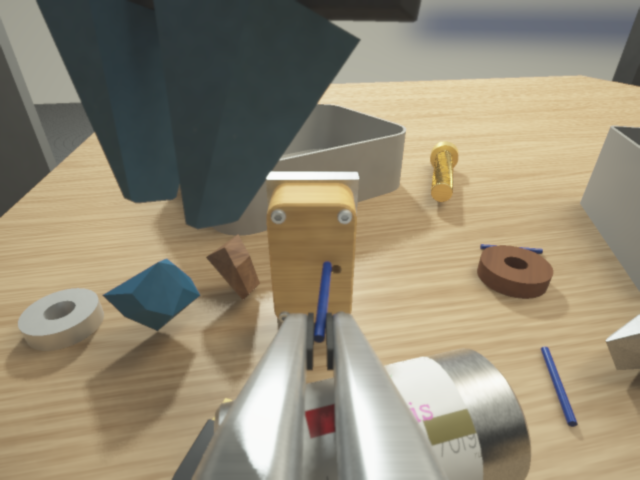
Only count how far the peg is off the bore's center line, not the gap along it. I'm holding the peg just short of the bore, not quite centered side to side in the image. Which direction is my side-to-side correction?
Rightward.
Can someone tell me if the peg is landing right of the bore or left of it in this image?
It's landing left of it.
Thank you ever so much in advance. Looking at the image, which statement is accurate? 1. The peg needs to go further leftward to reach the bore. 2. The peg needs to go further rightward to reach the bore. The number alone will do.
2
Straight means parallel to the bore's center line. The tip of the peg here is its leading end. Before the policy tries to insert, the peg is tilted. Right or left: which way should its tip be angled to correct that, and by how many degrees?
Left, 4.7 degrees
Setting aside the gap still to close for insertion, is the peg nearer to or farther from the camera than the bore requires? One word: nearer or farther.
nearer
